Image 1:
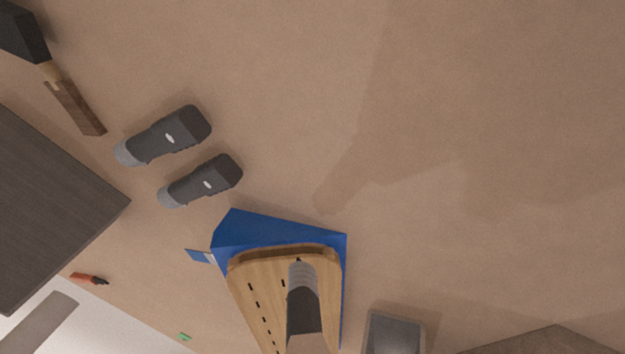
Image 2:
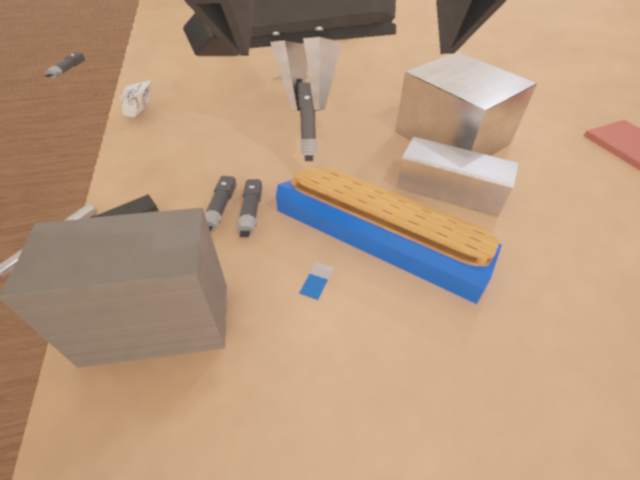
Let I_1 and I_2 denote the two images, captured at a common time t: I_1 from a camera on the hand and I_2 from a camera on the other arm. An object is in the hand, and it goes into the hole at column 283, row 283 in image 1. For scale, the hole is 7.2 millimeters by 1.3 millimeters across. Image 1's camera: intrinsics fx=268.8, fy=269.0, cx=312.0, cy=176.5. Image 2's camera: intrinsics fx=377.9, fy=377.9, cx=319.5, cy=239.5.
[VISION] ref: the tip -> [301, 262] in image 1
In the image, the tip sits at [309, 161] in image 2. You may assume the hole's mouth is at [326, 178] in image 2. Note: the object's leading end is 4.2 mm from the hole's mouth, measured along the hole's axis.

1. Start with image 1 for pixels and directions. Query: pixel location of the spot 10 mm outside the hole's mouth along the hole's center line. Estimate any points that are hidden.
[283, 305]
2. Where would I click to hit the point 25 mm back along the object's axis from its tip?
[304, 321]
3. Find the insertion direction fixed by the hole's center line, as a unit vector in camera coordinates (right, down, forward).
[-0.09, -0.65, 0.75]
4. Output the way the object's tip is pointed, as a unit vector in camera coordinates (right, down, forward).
[-0.07, -0.43, 0.90]
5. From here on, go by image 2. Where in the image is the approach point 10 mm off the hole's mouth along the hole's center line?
[329, 165]
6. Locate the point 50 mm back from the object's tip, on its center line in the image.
[307, 90]
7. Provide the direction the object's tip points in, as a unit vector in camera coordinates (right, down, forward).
[0.02, 0.93, 0.36]
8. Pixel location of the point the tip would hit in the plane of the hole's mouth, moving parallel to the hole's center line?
[307, 166]
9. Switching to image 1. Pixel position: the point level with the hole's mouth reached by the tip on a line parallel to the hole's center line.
[301, 253]
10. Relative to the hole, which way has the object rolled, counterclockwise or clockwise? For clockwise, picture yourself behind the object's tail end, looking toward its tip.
Counterclockwise
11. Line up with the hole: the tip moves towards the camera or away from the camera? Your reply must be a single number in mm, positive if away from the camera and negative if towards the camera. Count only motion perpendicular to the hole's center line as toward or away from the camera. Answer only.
22.8
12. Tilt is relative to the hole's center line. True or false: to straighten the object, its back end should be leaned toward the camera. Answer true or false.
false
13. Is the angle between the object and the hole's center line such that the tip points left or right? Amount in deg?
Right, 1.8 degrees
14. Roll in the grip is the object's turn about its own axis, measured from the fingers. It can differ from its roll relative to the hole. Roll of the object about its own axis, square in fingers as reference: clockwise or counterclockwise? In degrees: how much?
Counterclockwise, 28.9 degrees
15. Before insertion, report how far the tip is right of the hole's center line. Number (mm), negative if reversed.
8.1
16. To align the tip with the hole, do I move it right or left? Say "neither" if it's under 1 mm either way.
Left
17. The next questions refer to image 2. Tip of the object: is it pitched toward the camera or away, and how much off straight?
Toward, 6.5°
